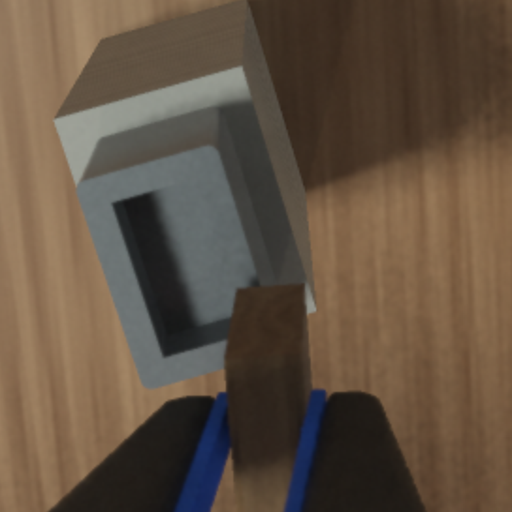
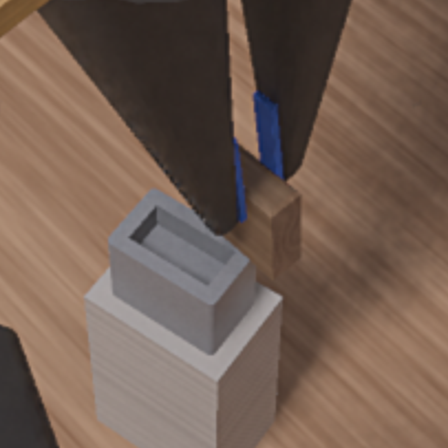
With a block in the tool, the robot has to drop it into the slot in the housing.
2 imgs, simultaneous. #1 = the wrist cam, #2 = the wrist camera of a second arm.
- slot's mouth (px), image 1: [179, 269]
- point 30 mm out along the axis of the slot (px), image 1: [158, 392]
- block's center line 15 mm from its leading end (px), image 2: [253, 195]
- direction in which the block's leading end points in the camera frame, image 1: [-0.05, -0.19, 0.98]
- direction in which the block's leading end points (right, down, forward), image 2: [0.11, 0.67, 0.73]

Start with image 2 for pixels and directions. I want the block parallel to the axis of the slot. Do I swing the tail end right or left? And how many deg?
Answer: 2.6 degrees right

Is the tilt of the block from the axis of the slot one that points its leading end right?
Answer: yes
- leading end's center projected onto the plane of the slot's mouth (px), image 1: [276, 349]
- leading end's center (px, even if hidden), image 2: [256, 244]
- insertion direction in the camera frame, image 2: [0.06, 0.68, 0.73]
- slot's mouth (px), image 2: [181, 244]
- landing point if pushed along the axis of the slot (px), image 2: [255, 249]
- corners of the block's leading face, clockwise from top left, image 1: [245, 292], [297, 288], [306, 417], [255, 420]
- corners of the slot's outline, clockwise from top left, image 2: [156, 205], [235, 252], [207, 286], [128, 237]
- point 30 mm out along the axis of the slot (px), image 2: [179, 143]

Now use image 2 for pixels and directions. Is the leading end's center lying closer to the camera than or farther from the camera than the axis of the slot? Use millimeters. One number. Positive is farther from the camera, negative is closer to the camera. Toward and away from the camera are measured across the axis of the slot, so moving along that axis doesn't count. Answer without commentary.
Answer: -0.6

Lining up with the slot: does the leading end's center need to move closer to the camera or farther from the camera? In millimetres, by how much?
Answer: 0.6 mm farther

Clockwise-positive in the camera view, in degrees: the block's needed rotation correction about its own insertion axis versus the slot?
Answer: -12.2°

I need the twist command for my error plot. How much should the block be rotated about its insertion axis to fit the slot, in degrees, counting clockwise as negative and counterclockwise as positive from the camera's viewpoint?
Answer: 12.2°
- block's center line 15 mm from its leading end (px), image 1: [271, 415]
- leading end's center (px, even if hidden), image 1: [276, 355]
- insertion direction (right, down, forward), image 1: [-0.09, -0.22, 0.97]
